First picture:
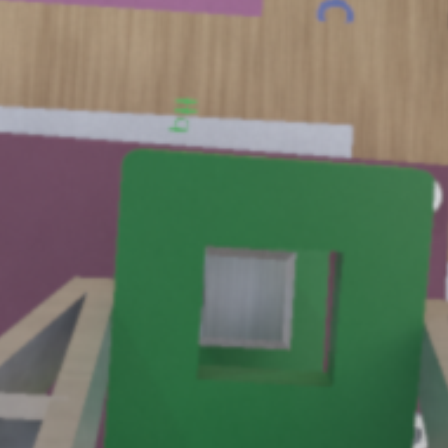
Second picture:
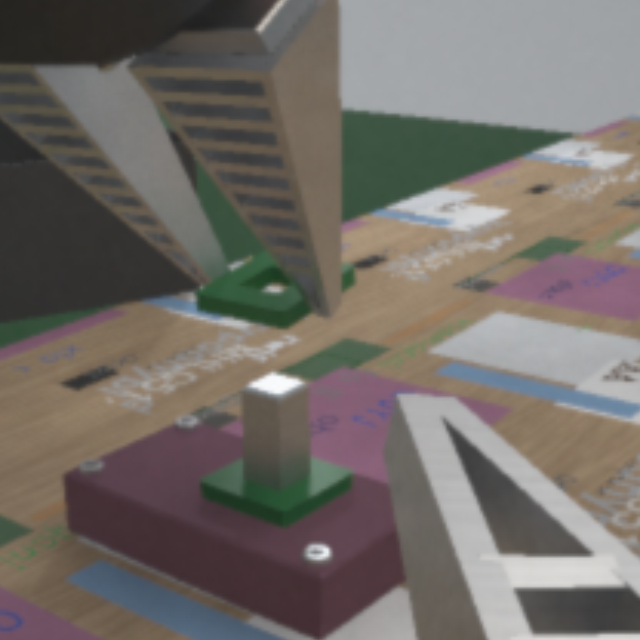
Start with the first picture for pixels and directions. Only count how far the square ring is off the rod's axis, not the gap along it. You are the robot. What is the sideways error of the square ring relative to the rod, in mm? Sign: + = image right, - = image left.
+1 mm
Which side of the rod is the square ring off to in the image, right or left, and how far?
Right, 1 mm
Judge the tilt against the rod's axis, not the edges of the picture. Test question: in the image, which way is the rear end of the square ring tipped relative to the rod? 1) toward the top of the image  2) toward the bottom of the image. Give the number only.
2
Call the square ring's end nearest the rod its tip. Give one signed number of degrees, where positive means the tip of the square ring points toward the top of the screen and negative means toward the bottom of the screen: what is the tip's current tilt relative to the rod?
8
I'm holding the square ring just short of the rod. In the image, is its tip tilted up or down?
Up
